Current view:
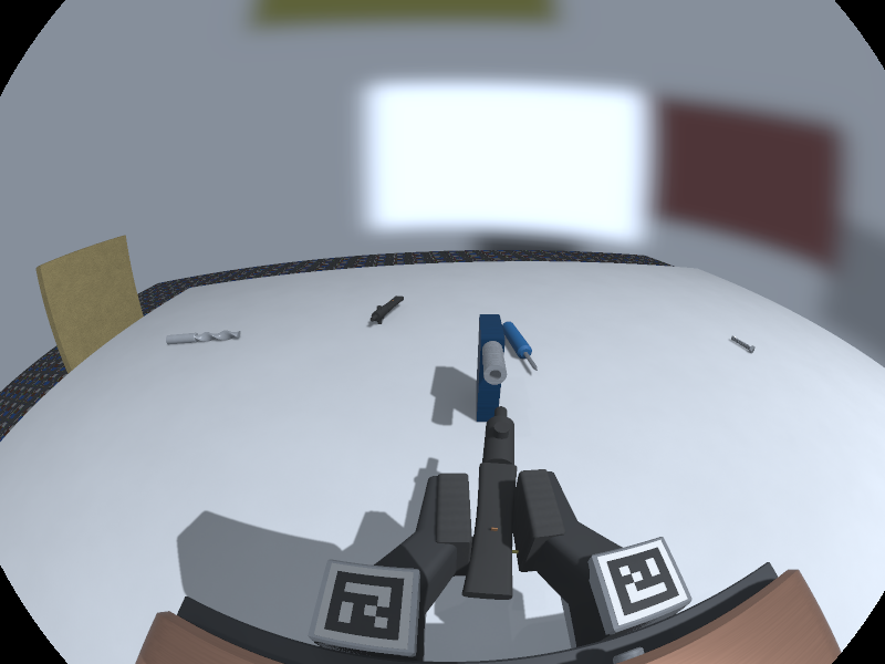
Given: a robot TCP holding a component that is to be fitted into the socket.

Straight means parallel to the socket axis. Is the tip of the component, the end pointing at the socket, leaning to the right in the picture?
Yes

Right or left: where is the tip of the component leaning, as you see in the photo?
right

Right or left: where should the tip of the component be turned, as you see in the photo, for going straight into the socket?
left

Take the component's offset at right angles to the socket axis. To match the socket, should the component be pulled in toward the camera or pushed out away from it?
Pushed out

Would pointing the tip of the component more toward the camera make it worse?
Yes

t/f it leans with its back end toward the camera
false
